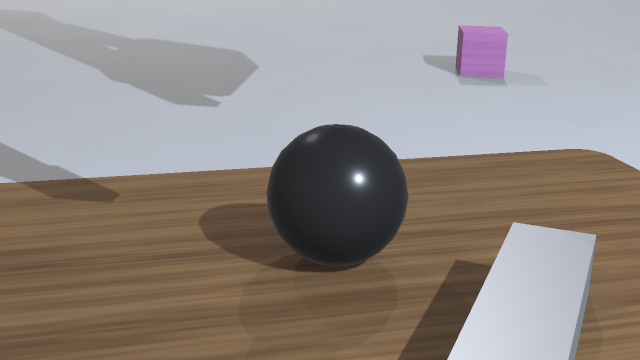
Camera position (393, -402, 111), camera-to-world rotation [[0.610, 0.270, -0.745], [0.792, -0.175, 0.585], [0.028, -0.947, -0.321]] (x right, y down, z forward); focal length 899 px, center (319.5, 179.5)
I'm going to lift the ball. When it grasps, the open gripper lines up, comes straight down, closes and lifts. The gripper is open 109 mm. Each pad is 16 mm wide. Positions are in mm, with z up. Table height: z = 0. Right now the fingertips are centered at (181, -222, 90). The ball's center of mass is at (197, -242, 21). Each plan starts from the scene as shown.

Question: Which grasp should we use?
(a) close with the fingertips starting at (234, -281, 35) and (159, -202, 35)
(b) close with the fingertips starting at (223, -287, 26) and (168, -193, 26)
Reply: (b)

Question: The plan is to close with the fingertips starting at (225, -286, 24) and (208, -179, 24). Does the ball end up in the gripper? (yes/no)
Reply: no

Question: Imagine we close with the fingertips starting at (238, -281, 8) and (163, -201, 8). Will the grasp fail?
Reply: No.

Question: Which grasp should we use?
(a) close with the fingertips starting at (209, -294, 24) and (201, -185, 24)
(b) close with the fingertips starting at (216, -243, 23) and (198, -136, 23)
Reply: (a)

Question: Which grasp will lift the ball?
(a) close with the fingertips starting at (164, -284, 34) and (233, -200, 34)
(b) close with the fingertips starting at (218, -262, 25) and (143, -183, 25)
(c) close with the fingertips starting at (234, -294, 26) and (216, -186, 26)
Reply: (b)
